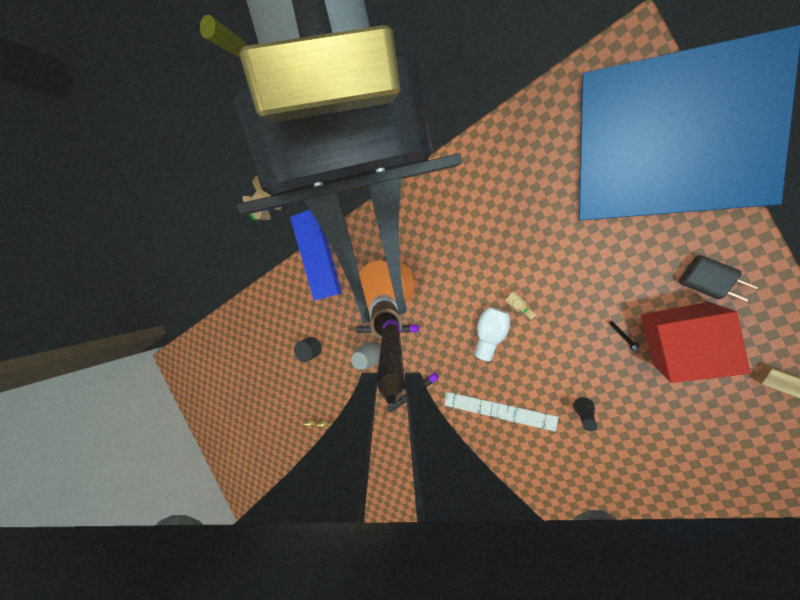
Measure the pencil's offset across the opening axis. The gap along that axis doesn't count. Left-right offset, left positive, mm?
-3 mm
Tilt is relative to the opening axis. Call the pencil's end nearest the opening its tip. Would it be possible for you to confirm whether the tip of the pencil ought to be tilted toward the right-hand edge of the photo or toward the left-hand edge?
It ought to be tilted toward the left-hand edge.
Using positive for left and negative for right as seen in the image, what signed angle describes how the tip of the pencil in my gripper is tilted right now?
-2.5°
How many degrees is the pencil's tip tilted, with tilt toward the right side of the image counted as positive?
2.5°
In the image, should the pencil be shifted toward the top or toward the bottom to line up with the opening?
Toward the top
